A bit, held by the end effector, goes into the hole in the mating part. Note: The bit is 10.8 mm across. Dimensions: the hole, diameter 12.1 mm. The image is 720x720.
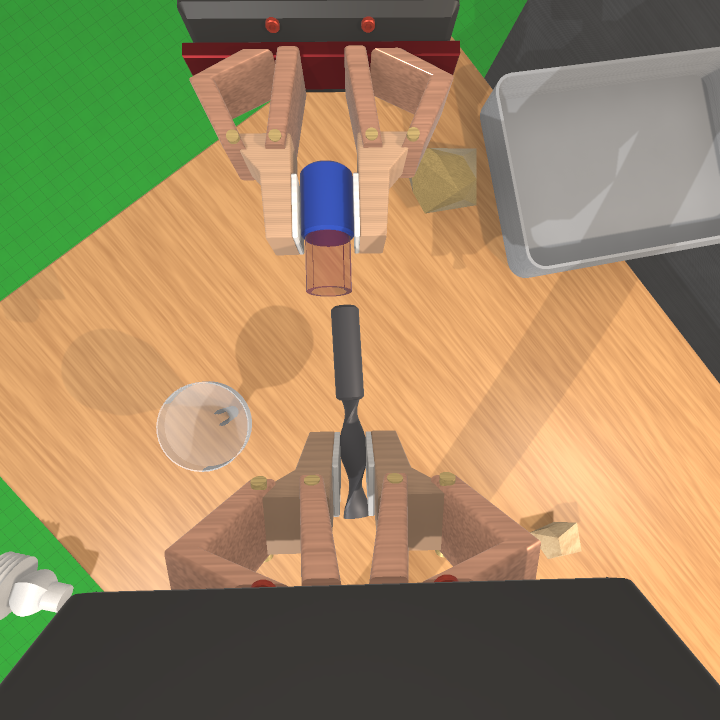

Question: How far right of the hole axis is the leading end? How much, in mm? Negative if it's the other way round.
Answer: +5.8
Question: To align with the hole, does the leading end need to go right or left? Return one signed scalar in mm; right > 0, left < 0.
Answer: -5.8
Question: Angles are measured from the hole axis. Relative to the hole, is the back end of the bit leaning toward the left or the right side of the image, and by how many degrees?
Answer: Toward the right side, 2.0 degrees
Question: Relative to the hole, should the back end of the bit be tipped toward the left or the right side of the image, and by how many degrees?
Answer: Toward the left side, 2.0 degrees
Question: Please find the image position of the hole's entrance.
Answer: (329, 291)
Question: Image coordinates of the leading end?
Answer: (344, 306)
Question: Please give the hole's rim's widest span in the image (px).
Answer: 31 px
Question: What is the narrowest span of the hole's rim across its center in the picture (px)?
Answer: 7 px
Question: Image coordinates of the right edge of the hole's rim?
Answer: (344, 291)
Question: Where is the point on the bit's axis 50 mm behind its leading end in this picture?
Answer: (352, 437)
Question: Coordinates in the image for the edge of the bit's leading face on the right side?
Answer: (355, 306)
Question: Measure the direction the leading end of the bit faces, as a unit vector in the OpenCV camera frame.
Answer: [-0.06, -1.00, 0.05]
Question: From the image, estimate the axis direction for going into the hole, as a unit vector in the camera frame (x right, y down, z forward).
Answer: [-0.03, -1.00, 0.05]
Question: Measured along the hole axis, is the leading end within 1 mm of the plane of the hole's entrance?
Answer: No
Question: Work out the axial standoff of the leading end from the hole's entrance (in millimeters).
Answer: 6.0 mm
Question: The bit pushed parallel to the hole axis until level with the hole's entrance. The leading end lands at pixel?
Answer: (344, 291)
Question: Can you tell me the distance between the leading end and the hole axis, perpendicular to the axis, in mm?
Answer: 5.8 mm
